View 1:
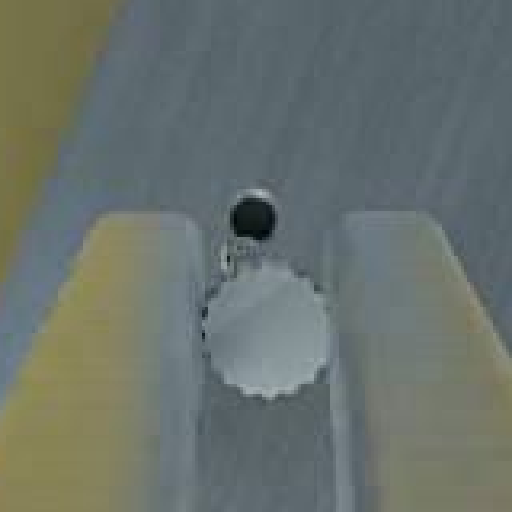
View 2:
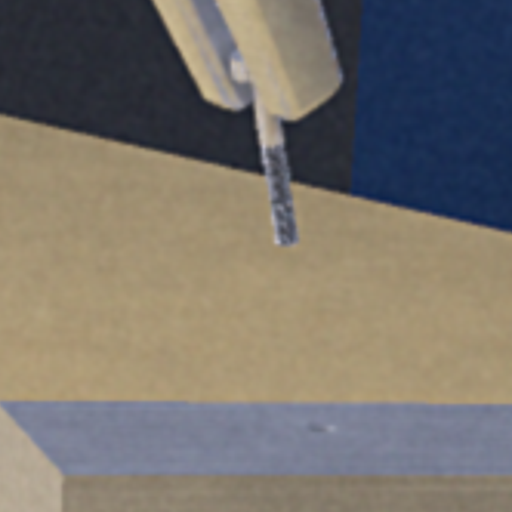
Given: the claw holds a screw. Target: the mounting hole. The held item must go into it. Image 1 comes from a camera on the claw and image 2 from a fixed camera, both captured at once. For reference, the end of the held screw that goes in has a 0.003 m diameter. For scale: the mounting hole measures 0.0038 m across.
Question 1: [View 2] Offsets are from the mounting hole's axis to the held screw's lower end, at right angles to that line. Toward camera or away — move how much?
3.6 mm away from the camera.

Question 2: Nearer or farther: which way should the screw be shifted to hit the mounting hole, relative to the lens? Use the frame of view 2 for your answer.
Farther

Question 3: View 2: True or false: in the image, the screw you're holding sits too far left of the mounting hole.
True

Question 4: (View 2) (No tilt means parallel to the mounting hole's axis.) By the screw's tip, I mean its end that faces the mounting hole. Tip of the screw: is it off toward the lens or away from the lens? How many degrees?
Away from the lens, 14°

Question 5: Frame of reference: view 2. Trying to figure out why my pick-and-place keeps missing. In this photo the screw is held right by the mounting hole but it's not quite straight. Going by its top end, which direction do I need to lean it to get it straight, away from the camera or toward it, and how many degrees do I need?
Away from the camera, 14°

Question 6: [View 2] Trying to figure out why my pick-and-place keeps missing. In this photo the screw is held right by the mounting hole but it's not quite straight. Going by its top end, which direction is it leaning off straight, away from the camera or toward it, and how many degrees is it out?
Toward the camera, 14°

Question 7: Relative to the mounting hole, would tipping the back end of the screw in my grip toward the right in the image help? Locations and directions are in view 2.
Yes

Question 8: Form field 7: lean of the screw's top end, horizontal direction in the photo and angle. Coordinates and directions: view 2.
Left, 11°
